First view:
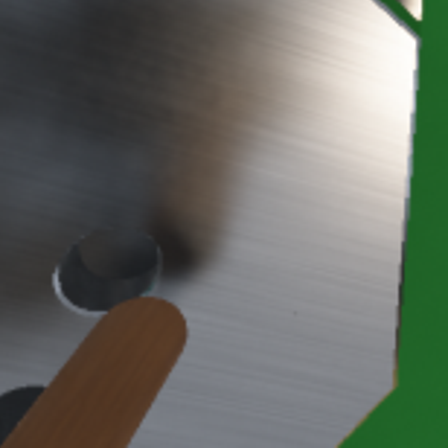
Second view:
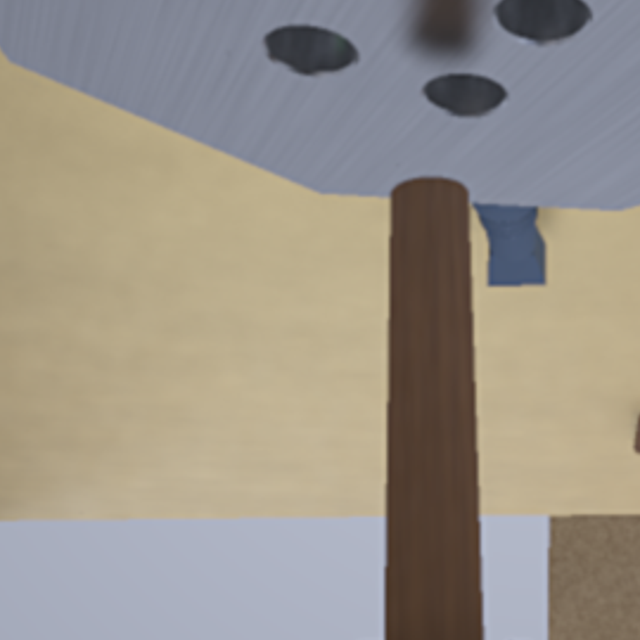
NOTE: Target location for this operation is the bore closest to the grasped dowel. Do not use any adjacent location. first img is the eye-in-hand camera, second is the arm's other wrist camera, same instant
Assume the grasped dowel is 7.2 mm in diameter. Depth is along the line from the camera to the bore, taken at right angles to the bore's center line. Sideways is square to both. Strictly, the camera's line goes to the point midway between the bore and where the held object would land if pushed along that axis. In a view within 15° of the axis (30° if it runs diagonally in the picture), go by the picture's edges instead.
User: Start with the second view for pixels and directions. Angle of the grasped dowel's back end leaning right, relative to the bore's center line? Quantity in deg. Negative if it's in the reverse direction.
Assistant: 4

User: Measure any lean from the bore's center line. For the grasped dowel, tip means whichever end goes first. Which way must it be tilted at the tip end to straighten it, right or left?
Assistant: right

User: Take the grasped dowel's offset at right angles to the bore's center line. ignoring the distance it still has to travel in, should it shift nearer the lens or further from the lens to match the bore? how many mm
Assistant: nearer the lens, 4.1 mm

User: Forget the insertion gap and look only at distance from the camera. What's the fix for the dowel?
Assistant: Move it toward the camera.

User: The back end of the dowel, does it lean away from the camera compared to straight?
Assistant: No

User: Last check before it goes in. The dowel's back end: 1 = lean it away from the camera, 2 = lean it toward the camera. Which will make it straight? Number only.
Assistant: 1
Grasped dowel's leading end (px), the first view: x=137, y=341
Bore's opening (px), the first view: x=108, y=270
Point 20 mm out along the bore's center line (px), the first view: x=31, y=401
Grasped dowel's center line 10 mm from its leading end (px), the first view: x=95, y=403
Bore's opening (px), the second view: x=464, y=96
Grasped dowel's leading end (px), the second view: x=429, y=194
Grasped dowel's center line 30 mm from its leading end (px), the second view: x=433, y=547
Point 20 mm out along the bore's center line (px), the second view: x=452, y=305
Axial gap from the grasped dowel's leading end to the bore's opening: 8.3 mm
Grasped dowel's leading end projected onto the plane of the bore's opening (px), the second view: x=435, y=115
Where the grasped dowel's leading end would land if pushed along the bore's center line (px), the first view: x=161, y=292
